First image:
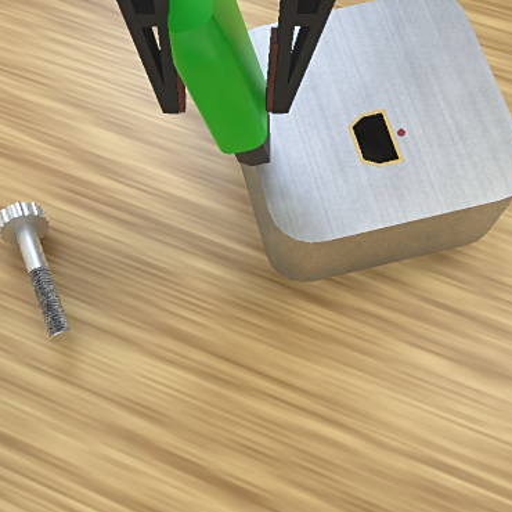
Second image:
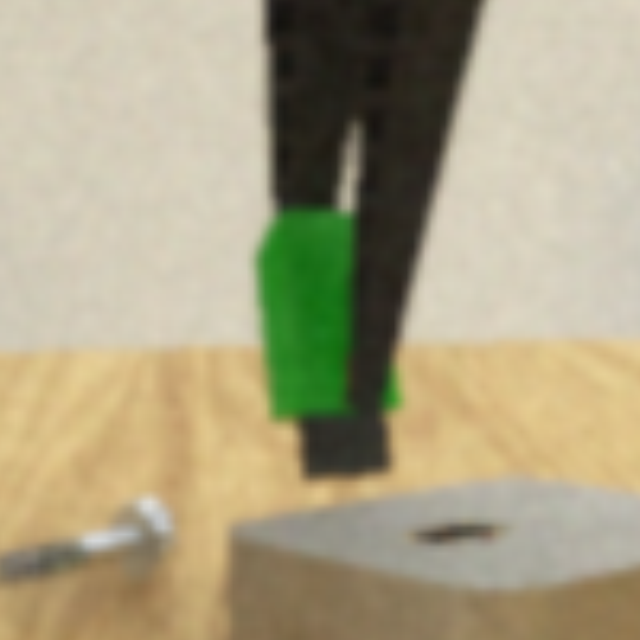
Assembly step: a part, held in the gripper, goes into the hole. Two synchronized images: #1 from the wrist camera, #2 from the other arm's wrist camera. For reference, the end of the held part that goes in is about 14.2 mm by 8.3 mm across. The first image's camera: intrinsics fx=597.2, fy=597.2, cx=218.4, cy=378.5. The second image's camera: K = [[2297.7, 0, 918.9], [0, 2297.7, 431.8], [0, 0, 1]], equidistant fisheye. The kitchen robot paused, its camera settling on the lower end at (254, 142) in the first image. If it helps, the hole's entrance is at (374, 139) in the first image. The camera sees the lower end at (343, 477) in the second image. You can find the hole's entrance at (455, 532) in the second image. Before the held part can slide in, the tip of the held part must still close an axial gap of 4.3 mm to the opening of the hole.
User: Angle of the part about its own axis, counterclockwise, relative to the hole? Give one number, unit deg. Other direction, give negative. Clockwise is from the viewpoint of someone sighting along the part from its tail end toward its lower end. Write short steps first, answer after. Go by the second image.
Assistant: Across its lower end, its midline runs from (303, 479) to (383, 474)
Matched to the hole, that would run from (308, 477) to (377, 476)
So it's rolled about 14° clockwise
So: -14

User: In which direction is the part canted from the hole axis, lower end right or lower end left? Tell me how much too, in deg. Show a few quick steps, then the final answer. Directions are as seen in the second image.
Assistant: Lower end at (343, 477)
30 mm back along its center line: (323, 292)
If it were straight, that would be at (340, 288)
The difference has a component of 19.0 px left
At about 6.23 px/mm, that's 19.0 / 6.23 = 3.0 mm
Its tail end leans asin(3.0 / 30) = 6° that way, so its lower end points right
So: right, 6°

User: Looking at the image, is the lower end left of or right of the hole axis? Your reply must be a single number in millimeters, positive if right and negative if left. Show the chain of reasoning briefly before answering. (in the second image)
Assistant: Lower end at (343, 477), hole at (455, 532)
Gap along the axis ≈ 4.3 mm
Pushed straight in, it lands at (344, 503)
Its miss has a component of 110.3 px left
Scale that way ≈ 6.45 px/mm
Offset = 110.3 / 6.45 = 17.1 mm
So: -17.1

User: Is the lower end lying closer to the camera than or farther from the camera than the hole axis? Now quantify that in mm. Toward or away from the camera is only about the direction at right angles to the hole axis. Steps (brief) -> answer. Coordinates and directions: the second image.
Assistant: The second image: lower end at (343, 477), hole at (455, 532)
The first image: lower end at (254, 142), hole at (374, 139)
Let g be the gap along the axis, d the offset away from the second image's camera, and s the offset to the right in the second image
s ≈ -17.1 mm
In the second image it looks 9.1 mm out along the axis: 0.98 g + 0.19 d = 9.1
In the first image it looks -28.3 mm across the axis (right is positive): -0.99 d + 0.15 s = -28.3
Solving: g = 4.2 mm, d = 26.0 mm
So: farther, 26.0 mm

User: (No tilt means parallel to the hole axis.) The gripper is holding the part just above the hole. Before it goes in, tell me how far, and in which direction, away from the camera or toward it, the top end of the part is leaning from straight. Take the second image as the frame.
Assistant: 16 degrees, away from the camera

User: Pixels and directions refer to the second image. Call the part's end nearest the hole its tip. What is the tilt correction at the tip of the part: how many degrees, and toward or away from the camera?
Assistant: 16° away from the camera

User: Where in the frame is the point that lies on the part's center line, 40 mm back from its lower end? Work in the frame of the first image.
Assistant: (195, 8)

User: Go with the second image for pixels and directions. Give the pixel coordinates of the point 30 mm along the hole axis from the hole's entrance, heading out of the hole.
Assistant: (453, 331)

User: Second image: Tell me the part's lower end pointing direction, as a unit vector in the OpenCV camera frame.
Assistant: [0.14, 0.98, -0.10]

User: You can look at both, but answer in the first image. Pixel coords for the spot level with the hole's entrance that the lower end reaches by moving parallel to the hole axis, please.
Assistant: (254, 153)
